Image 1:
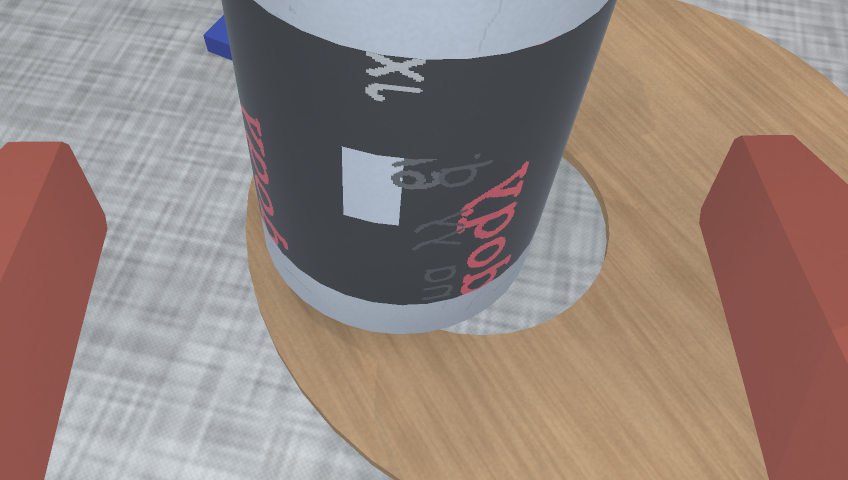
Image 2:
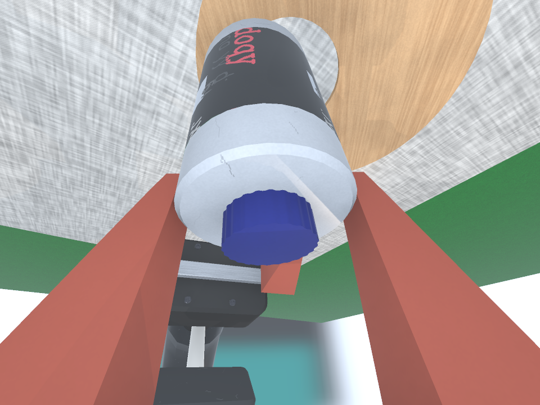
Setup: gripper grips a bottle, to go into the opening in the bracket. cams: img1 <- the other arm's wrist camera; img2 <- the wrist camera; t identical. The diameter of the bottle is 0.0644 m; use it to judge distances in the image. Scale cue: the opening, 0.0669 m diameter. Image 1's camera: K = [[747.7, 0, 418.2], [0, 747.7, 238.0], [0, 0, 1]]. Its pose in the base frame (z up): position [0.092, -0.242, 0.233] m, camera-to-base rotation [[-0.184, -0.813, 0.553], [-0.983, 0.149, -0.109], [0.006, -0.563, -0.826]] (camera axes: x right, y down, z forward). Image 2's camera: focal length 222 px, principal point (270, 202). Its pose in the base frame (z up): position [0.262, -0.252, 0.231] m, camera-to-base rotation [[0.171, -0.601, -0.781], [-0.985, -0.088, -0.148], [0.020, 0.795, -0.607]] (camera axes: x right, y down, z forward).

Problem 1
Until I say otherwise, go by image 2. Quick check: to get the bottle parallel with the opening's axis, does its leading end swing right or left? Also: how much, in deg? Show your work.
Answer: Leading end at (256, 81)
50 mm back along its center line: (260, 130)
If it were straight, that would be at (254, 128)
The difference has a component of 5.5 px right
At about 2.01 px/mm, that's 5.5 / 2.01 = 2.7 mm
Its back end leans asin(2.7 / 50) = 3° that way, so its leading end points left
So: Right, 3°

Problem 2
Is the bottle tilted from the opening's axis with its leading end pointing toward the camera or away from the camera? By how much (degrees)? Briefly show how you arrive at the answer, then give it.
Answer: If it were straight, the bottle would be seen about 24° from end-on
It's seen about 26° from end-on
Its back end leans 26 - 24 = 2° away from the camera, so its leading end points toward the camera
So: Toward, 2°

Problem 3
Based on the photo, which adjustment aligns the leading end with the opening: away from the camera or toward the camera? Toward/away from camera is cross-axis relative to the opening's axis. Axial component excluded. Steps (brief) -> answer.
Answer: Image 2: leading end at (256, 81), opening at (286, 81)
Image 1: leading end at (398, 218), opening at (475, 215)
Let g be the gap along the axis, d the offset away from image 2's camera, and s the offset to the right in image 2
s ≈ -19.3 mm
In image 2 it looks -4.0 mm out along the axis: 0.42 g + 0.9 d + 0.13 s = -4.0
In image 1 it looks -2.8 mm out along the axis: 0.59 g - 0.68 d + 0.43 s = -2.8
Solving: g = 4.8 mm, d = -3.9 mm
So: Away

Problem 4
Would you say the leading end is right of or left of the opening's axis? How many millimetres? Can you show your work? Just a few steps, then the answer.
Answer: Leading end at (256, 81), opening at (286, 81)
Gap along the axis ≈ 4.6 mm
Pushed straight in, it lands at (256, 77)
Its miss has a component of 29.8 px left
Scale that way ≈ 1.55 px/mm
Offset = 29.8 / 1.55 = 19.2 mm
So: Left, 19.2 mm
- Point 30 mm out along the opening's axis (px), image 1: (484, 134)
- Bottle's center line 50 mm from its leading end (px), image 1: (410, 64)
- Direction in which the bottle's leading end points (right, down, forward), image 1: [-0.07, 0.56, 0.83]
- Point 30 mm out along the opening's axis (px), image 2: (290, 106)
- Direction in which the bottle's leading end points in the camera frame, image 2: [-0.08, -0.81, 0.58]
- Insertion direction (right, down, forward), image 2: [-0.02, -0.79, 0.61]
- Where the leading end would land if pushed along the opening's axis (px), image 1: (398, 229)
